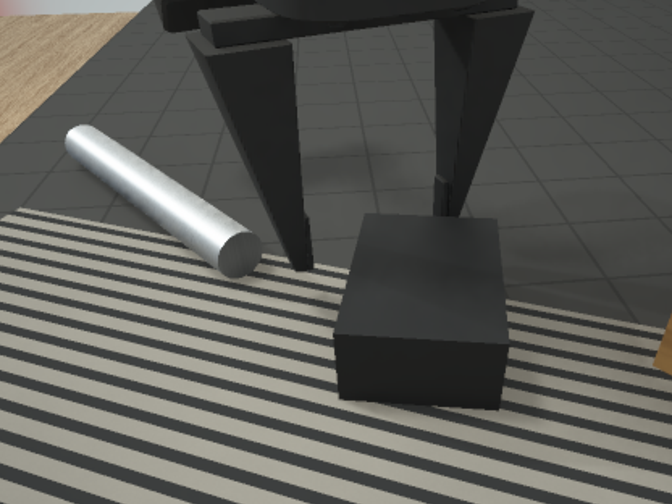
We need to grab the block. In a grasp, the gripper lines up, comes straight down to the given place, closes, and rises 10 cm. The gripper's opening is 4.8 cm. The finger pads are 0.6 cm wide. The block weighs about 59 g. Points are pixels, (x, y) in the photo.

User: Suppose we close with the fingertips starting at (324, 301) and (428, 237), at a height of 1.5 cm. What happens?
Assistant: A finger hits the block on the way in.
